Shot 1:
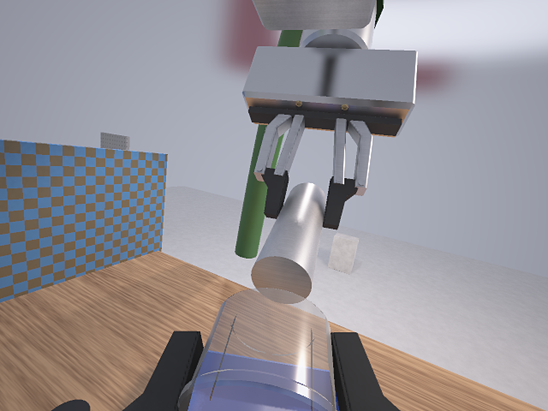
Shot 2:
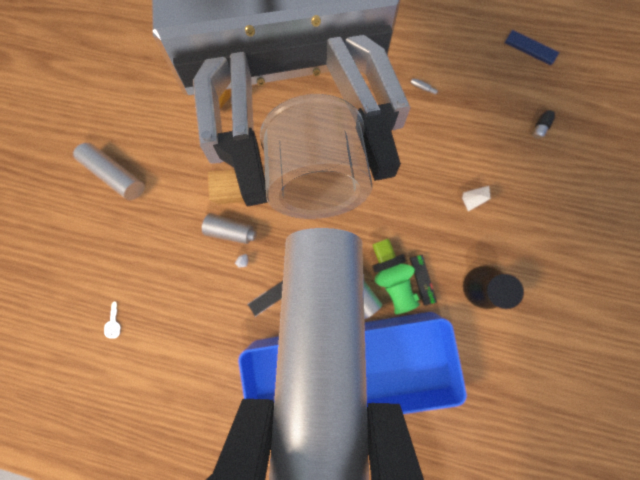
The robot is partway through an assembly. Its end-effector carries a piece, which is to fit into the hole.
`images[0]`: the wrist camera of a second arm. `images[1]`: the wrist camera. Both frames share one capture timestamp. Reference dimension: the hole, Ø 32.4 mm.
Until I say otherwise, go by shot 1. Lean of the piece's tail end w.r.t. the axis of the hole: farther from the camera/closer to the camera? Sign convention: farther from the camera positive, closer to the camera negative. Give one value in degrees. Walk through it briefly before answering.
Leading end at (280, 281)
50 mm back along its center line: (298, 227)
If it were straight, that would be at (288, 225)
The difference has a component of 0.1 px farther from the camera
At about 1.27 px/mm, that's 0.1 / 1.27 = 0.1 mm
Its tail end leans asin(0.1 / 50) = 0° that way
Final answer: 0
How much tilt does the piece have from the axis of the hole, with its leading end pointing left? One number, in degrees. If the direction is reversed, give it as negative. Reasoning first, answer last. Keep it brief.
Leading end at (280, 281)
50 mm back along its center line: (298, 227)
If it were straight, that would be at (288, 225)
The difference has a component of 9.8 px right
At about 1.52 px/mm, that's 9.8 / 1.52 = 6.4 mm
Its tail end leans asin(6.4 / 50) = 7° that way, so its leading end points left
Final answer: 7
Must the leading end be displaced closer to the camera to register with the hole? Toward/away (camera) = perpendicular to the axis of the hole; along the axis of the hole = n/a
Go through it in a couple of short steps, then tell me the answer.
Shot 1: leading end at (280, 281), hole at (272, 328)
Shot 2: leading end at (323, 243), hole at (319, 195)
Let g be the gap along the axis, d the offset away from shot 1's camera, and s the offset to the right in shot 1
s ≈ 0.5 mm
In shot 1 it looks 20.7 mm out along the axis: 0.82 g - 0.57 d = 20.7
In shot 2 it looks 18.7 mm out along the axis: 0.87 g + 0.5 d + 0.01 s = 18.7
Solving: g = 23.2 mm, d = -3.0 mm
Final answer: No
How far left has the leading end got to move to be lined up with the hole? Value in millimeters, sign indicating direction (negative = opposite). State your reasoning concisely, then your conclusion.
Leading end at (280, 281), hole at (272, 328)
Gap along the axis ≈ 23.3 mm
Pushed straight in, it lands at (274, 323)
Its miss has a component of 1.3 px right
Scale that way ≈ 2.46 px/mm
Offset = 1.3 / 2.46 = 0.5 mm
Final answer: 0.5
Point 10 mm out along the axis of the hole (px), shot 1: (275, 307)
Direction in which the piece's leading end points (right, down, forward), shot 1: [-0.26, 0.45, -0.86]
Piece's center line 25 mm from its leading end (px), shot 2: (322, 306)
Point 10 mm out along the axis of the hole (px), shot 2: (322, 216)
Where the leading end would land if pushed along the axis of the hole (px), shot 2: (318, 192)
